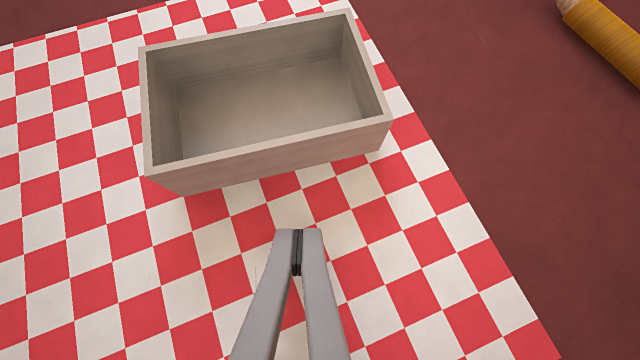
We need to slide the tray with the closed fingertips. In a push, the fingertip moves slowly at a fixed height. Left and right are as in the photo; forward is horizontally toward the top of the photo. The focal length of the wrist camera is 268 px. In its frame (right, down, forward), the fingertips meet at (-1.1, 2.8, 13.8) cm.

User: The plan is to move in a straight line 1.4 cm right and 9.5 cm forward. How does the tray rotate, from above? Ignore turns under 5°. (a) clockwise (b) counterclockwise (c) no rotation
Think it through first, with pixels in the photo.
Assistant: The push goes from (299, 234) to (325, 82).
In the photo, it goes mostly up.
The center of mass is at (267, 107).
The push's line passes right of the center of mass.
Pushing up, right of the center of mass, turns it counterclockwise.
Answer: b

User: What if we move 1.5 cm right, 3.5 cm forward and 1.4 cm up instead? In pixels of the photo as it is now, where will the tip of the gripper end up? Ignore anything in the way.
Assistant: (327, 160)
